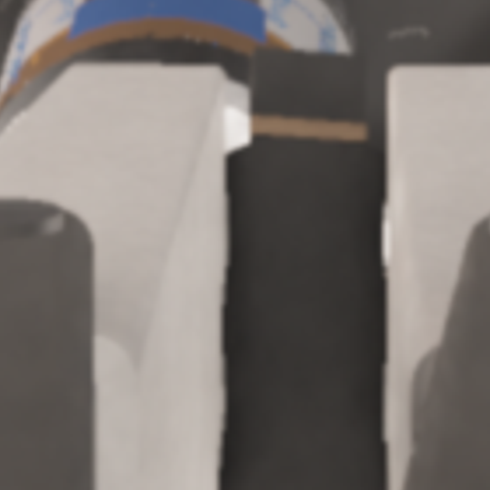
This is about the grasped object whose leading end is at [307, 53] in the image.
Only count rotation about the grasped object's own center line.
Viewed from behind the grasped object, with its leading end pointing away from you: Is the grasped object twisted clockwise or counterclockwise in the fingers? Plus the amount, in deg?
Clockwise, 12 degrees

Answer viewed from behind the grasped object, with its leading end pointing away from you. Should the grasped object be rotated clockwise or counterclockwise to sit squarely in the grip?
Counterclockwise

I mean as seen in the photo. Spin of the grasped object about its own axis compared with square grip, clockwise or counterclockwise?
Clockwise
